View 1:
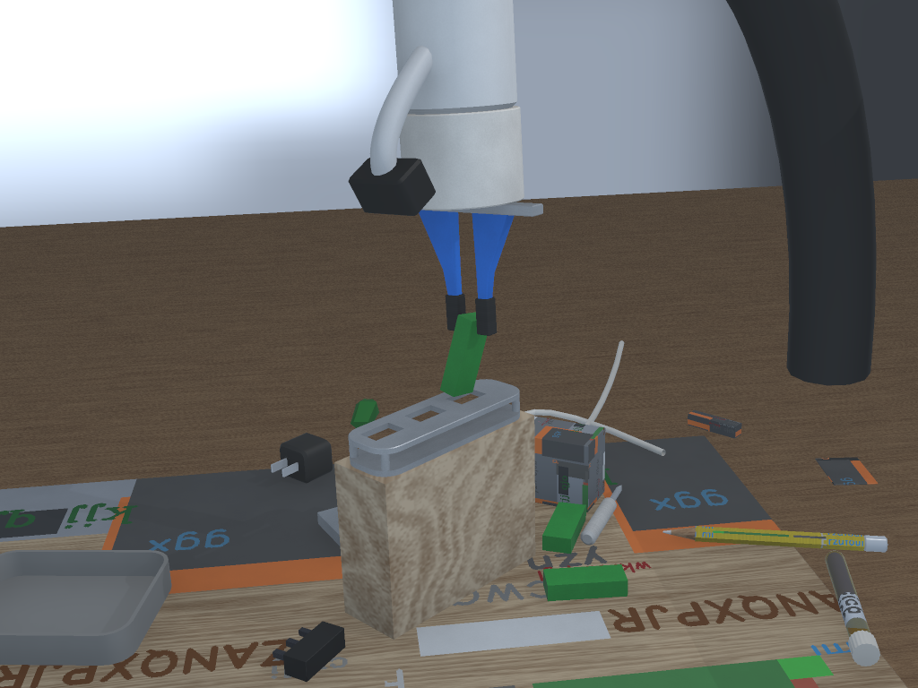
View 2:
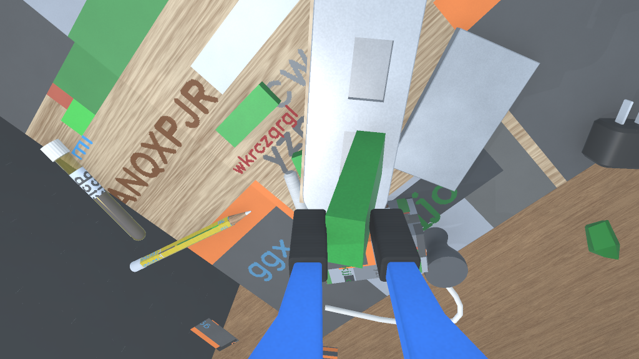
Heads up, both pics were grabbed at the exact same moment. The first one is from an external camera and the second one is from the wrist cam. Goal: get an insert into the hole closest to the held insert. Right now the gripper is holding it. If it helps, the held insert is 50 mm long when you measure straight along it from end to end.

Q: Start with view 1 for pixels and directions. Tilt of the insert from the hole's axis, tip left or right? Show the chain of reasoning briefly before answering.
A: Tip at (456, 391)
30 mm back along its center line: (467, 346)
If it were straight, that would be at (455, 345)
The difference has a component of 12.4 px right
At about 1.64 px/mm, that's 12.4 / 1.64 = 7.6 mm
Its rear end leans asin(7.6 / 30) = 15° that way, so its tip points left
Final answer: Left
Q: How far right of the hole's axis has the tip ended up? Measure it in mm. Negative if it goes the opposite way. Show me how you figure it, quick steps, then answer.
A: Tip at (456, 391), hole at (466, 396)
Gap along the axis ≈ 3.7 mm
Pushed straight in, it lands at (456, 396)
Its miss has a component of 9.4 px left
Scale that way ≈ 1.61 px/mm
Offset = 9.4 / 1.61 = 5.8 mm
Final answer: -5.8
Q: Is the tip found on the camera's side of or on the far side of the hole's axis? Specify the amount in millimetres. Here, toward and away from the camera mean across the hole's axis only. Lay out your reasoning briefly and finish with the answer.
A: View 1: tip at (456, 391), hole at (466, 396)
View 2: tip at (369, 153), hole at (357, 157)
Let g be the gap along the axis, d the offset away from view 1's camera, and s the offset to the right in view 1
s ≈ -5.8 mm
In view 1 it looks 3.4 mm out along the axis: 0.93 g + 0.37 d = 3.4
In view 2 it looks -1.5 mm out along the axis: 0.4 g + 0.77 d + 0.5 s = -1.5
Solving: g = 3.7 mm, d = -0.1 mm
Final answer: Camera's side, 0.1 mm
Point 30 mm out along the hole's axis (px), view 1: (464, 350)
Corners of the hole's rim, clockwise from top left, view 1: (445, 398), (470, 388), (486, 393), (461, 404)
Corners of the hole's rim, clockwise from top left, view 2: (344, 131), (378, 134), (370, 182), (338, 179)
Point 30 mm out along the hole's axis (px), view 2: (360, 193)
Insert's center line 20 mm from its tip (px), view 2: (361, 182)
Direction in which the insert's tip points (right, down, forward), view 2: [0.26, -0.58, 0.77]
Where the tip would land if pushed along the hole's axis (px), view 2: (369, 149)
